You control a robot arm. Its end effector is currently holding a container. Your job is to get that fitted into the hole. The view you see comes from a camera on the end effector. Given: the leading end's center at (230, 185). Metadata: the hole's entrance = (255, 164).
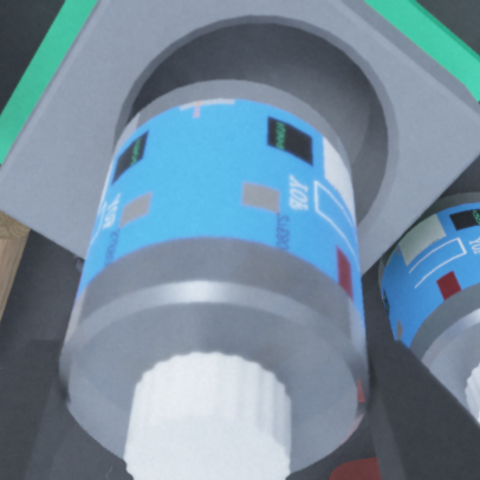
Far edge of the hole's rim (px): (261, 278)
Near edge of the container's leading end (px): (220, 84)
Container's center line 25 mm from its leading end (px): (224, 262)
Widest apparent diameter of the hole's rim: 269 px
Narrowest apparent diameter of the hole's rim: 251 px
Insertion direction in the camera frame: [0.00, -0.60, 0.80]
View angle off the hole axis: 24°
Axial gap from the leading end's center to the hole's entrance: 8 mm
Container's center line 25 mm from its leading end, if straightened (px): (232, 242)
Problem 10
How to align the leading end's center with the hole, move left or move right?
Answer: Right
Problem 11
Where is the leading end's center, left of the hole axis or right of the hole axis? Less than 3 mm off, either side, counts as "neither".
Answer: Left
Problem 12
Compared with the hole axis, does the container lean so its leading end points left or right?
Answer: Right
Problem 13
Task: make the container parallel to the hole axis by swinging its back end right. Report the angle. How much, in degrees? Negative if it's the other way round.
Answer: 5
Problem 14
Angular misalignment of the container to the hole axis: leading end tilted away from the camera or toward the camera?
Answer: Toward
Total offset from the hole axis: 6 mm
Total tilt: 11°
